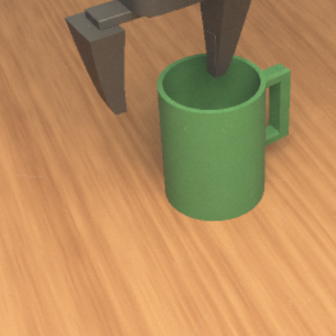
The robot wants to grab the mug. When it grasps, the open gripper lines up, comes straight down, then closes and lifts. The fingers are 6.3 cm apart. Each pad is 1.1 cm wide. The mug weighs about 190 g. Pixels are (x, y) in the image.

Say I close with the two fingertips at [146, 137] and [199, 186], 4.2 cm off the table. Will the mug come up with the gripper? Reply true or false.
false
